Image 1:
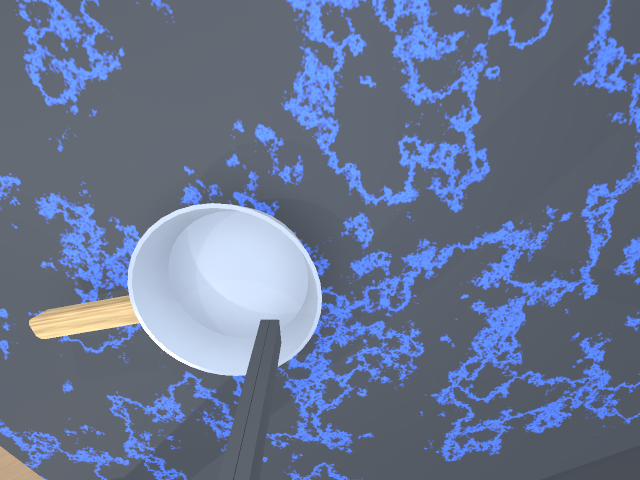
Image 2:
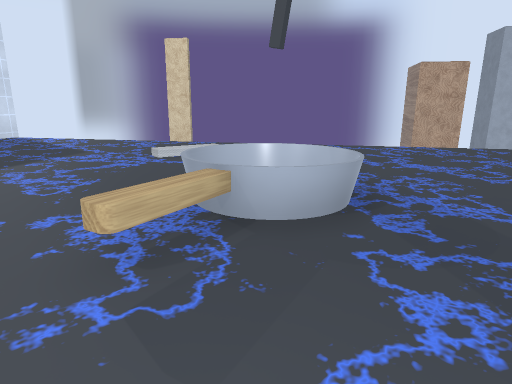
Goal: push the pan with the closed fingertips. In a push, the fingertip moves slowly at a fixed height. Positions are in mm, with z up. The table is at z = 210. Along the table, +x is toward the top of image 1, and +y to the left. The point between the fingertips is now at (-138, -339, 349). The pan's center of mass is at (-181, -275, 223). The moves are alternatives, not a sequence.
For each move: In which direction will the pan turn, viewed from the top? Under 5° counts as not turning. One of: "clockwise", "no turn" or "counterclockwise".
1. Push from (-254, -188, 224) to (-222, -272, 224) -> counterclockwise
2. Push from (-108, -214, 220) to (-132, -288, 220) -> clockwise
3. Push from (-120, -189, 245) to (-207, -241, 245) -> counterclockwise
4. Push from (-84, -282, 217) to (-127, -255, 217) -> counterclockwise
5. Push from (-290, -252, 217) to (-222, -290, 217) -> counterclockwise
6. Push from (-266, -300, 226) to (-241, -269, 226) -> clockwise
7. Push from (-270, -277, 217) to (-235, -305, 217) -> counterclockwise
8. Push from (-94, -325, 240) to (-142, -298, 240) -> no turn
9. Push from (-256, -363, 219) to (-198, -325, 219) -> counterclockwise
